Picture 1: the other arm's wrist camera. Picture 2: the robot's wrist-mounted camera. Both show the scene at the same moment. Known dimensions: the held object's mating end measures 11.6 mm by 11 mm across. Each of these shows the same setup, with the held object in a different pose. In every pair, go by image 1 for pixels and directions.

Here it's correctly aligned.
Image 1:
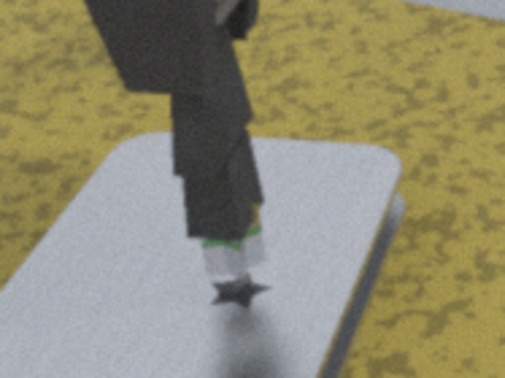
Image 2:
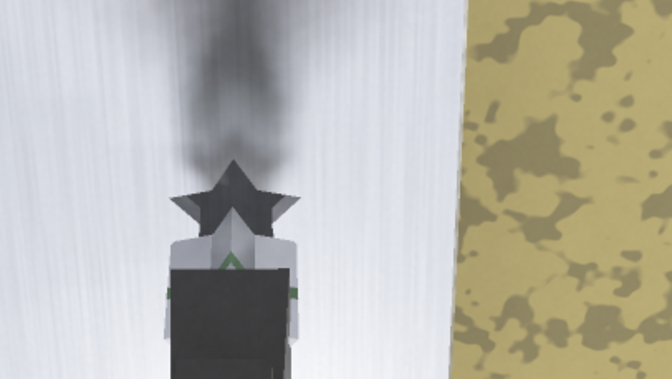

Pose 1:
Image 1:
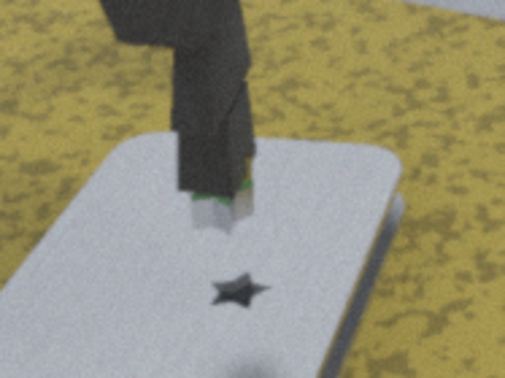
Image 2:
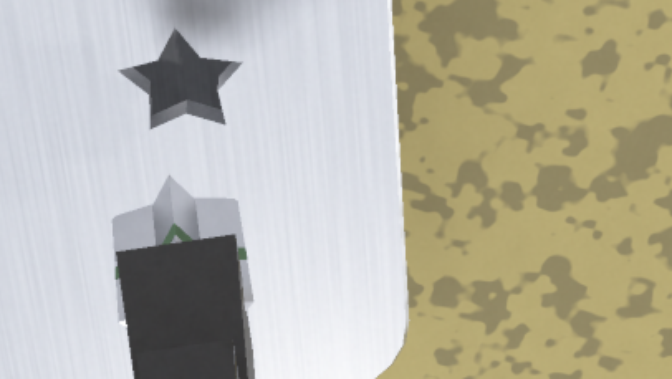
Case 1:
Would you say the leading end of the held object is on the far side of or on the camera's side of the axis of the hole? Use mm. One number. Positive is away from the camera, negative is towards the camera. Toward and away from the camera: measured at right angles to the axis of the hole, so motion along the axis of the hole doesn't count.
-3
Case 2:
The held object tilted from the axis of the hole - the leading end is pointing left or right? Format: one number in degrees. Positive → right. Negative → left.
-4
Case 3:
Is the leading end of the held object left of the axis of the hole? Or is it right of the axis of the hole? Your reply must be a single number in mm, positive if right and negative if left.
-1

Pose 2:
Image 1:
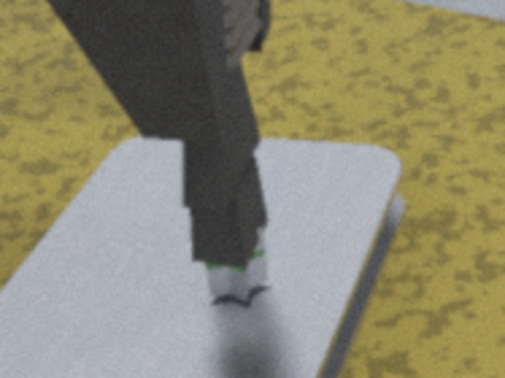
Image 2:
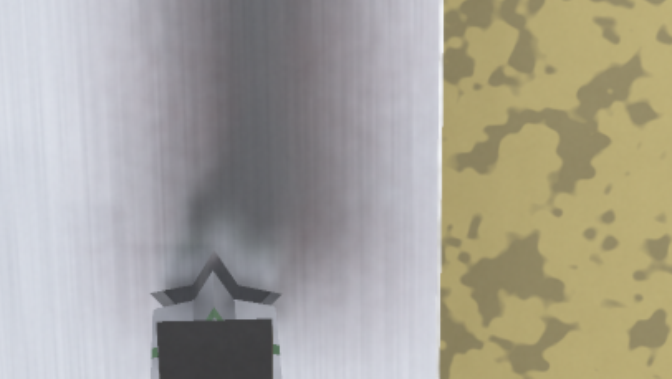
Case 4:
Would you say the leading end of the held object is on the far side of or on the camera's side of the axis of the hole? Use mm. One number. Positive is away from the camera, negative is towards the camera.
0
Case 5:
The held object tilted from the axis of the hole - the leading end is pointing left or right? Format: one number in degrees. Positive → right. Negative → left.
-2
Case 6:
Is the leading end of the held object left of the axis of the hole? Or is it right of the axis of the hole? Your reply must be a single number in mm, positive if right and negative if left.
0

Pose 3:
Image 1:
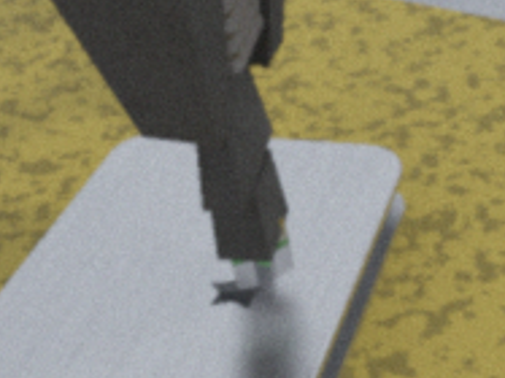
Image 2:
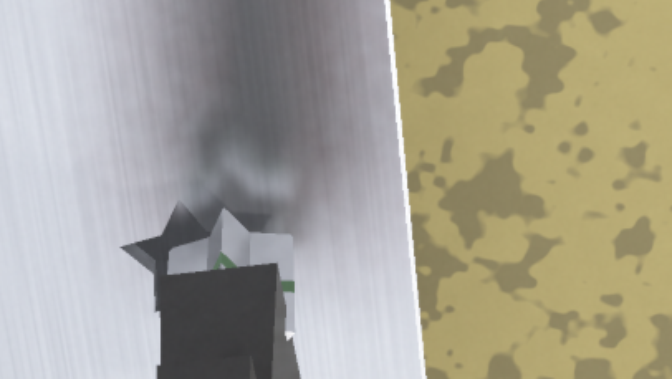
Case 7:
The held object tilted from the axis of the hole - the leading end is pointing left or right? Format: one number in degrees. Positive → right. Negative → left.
4
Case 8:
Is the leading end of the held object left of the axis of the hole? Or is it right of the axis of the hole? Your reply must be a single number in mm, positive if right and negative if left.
5

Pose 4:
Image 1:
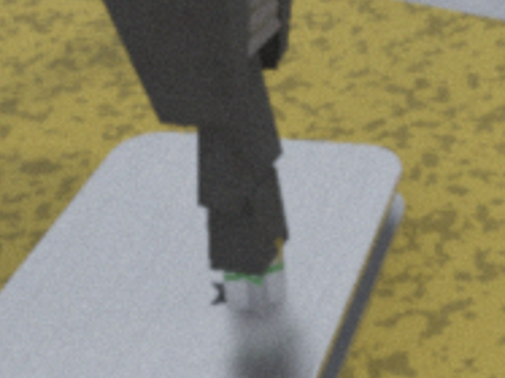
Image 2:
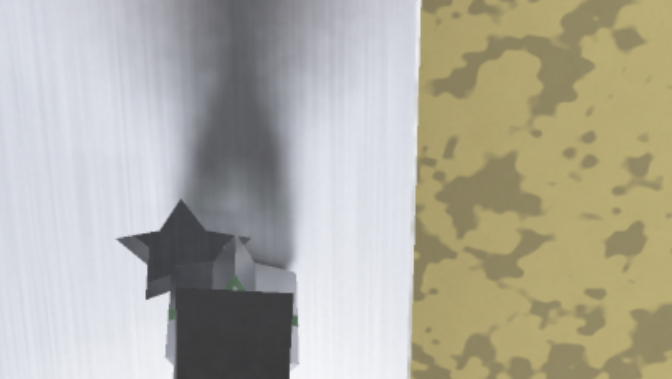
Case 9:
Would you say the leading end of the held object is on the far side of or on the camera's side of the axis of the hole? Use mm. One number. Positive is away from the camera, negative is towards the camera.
-5
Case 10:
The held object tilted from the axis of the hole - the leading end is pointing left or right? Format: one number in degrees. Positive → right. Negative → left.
-2
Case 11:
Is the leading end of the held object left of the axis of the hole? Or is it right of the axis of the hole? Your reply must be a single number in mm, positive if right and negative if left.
3

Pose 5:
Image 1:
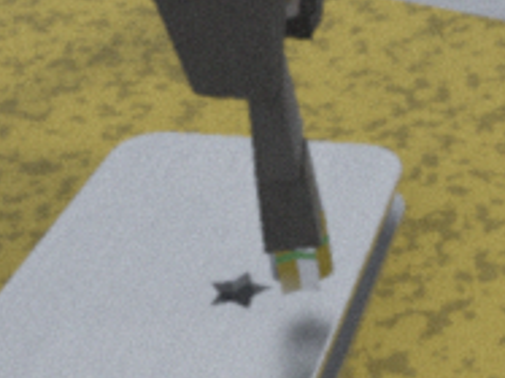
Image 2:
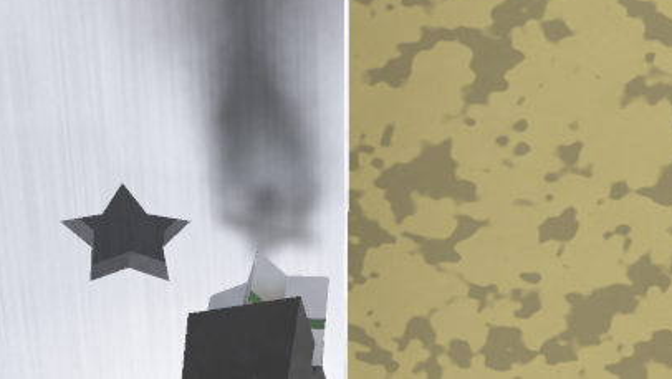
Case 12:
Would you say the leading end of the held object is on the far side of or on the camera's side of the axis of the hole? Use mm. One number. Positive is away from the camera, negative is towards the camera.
-8
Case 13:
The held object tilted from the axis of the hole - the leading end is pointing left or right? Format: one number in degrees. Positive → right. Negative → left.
3
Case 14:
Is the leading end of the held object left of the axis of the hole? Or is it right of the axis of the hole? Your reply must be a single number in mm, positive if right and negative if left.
12
